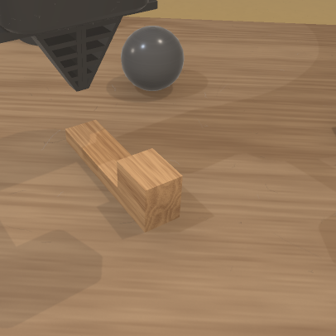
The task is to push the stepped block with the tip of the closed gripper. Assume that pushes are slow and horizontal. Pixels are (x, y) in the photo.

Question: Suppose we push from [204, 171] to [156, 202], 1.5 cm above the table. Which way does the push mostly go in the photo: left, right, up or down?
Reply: left

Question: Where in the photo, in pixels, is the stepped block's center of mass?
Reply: [128, 173]

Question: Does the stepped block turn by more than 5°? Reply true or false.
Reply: true
